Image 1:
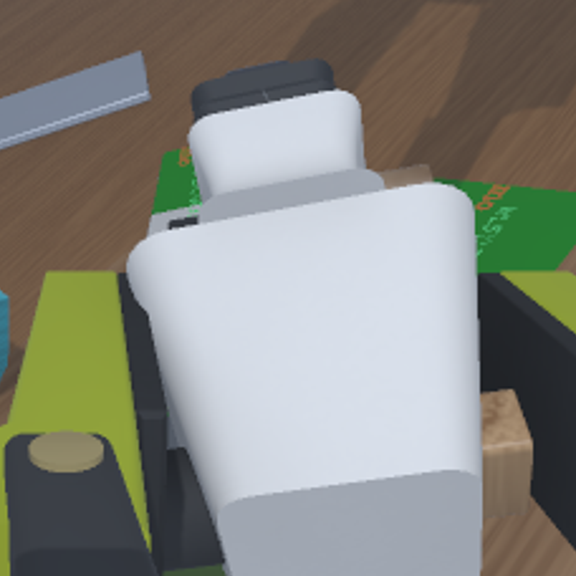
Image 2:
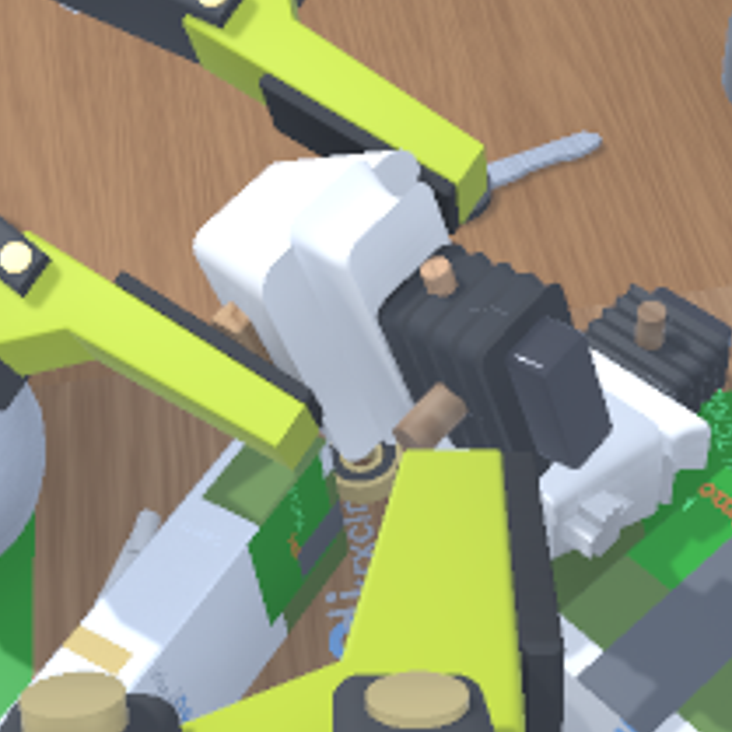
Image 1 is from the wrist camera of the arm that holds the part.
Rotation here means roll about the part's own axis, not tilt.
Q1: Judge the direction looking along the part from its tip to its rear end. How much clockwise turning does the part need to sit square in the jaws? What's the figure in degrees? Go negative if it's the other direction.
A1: -14.3
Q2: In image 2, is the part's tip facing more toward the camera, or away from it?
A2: Toward
